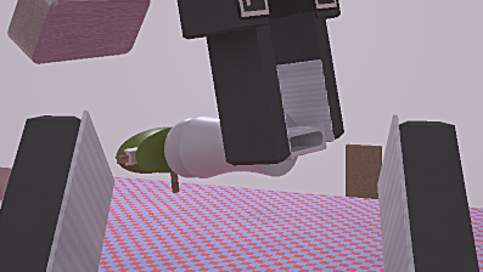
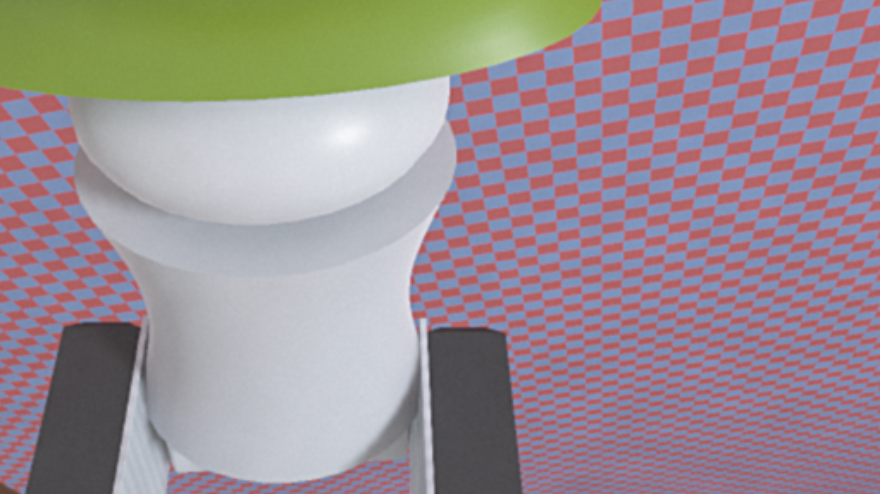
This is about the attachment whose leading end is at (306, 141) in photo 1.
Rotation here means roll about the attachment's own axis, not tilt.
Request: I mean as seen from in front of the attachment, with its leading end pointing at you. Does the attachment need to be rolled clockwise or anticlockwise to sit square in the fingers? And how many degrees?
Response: anticlockwise, 5 degrees
